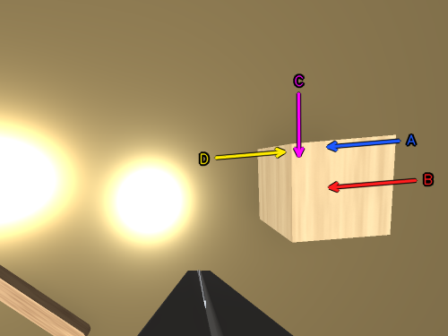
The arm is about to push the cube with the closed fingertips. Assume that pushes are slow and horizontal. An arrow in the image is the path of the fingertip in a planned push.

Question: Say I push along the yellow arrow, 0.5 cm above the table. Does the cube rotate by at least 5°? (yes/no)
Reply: yes
